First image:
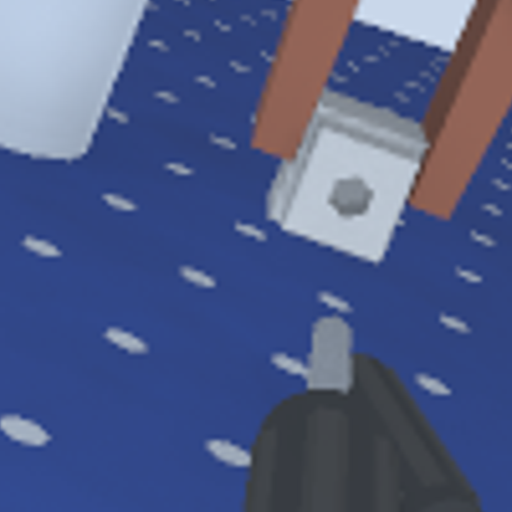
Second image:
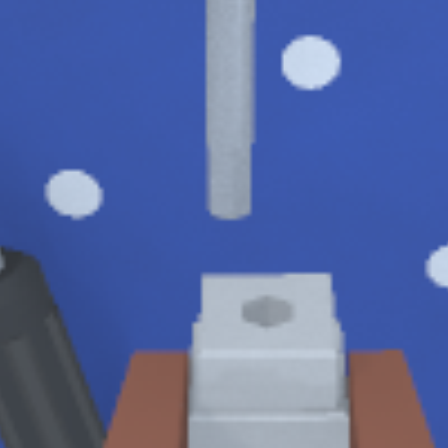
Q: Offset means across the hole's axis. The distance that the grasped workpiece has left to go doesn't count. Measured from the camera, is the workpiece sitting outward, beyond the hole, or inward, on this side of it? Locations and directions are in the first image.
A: Outward

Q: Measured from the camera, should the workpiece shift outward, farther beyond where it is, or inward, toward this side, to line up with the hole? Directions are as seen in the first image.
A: Inward

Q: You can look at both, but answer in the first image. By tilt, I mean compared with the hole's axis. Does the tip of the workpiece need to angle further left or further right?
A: Further left

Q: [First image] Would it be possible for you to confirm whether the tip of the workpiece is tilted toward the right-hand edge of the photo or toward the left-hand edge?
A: It is tilted toward the right-hand edge.

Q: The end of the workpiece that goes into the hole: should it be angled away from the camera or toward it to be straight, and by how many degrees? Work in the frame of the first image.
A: Away from the camera, 5°

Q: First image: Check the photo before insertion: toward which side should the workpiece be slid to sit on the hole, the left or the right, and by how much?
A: The right, 6 mm
